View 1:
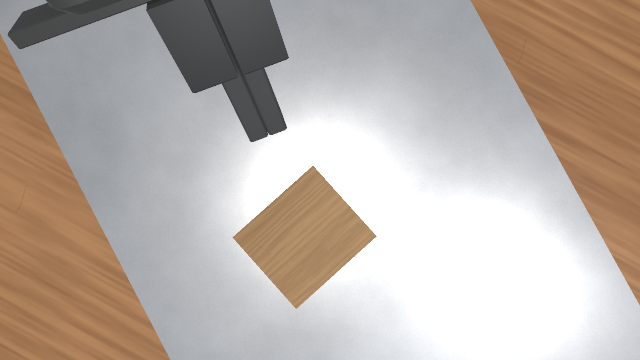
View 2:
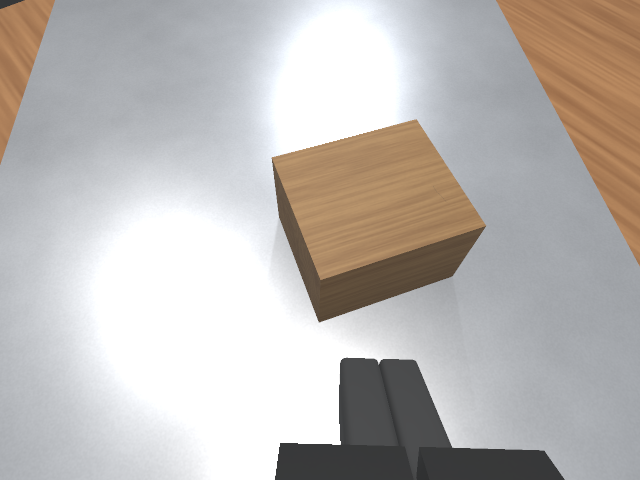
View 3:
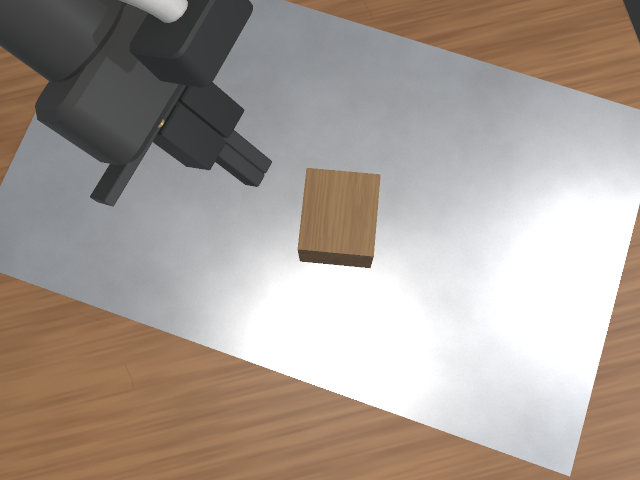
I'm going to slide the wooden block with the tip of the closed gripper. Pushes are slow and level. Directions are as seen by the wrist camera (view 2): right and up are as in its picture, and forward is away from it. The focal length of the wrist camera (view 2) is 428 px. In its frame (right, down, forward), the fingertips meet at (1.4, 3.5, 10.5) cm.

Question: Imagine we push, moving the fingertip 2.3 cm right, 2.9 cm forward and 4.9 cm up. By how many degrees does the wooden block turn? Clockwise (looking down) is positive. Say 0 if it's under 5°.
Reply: -30

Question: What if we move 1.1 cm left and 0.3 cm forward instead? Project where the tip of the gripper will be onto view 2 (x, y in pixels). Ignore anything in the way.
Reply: (331, 380)
